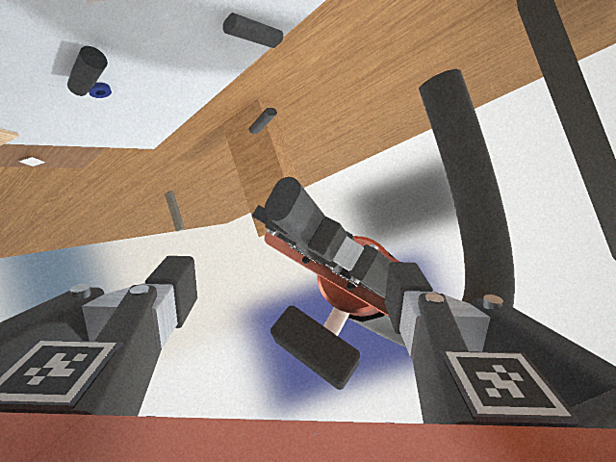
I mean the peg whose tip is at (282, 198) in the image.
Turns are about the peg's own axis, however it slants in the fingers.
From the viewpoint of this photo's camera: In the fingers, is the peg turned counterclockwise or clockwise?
counterclockwise
